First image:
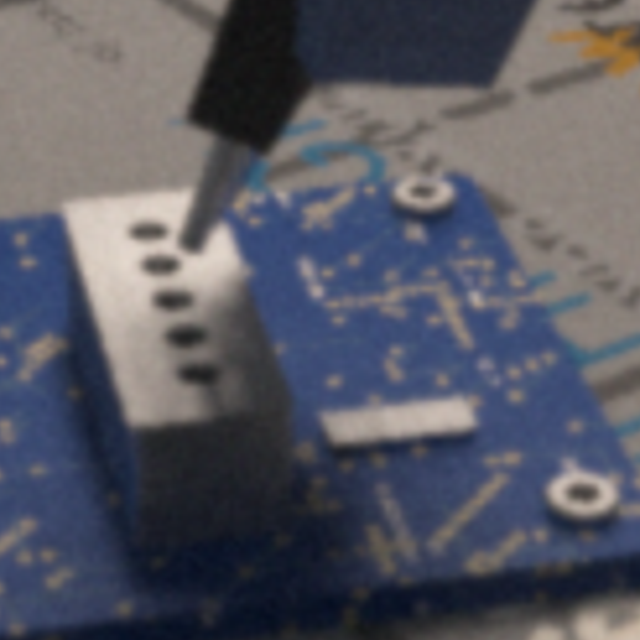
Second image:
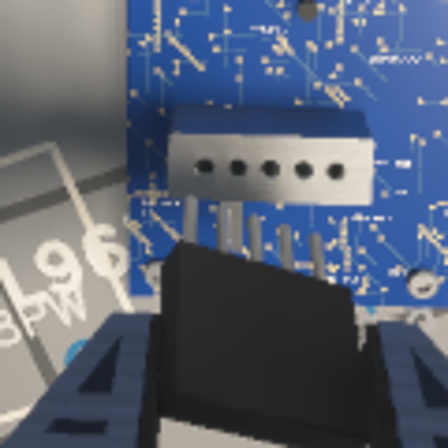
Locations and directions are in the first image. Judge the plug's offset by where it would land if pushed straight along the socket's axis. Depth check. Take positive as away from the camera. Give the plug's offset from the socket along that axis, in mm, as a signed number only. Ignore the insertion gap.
-2.2

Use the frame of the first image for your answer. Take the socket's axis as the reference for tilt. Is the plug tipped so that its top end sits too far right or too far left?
right

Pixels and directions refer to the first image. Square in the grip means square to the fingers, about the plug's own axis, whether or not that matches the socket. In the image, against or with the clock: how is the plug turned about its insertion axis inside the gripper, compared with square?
with the clock

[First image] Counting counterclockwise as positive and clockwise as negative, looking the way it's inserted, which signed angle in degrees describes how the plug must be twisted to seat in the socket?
24°

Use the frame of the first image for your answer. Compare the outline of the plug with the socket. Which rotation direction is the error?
Clockwise

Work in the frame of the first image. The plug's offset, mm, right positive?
3.4 mm

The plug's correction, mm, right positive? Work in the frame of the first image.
-3.4 mm

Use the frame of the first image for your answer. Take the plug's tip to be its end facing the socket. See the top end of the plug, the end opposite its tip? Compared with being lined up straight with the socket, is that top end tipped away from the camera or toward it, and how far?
Away from the camera, 6 degrees.

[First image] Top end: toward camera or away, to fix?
toward

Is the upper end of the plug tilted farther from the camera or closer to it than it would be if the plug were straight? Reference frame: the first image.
farther
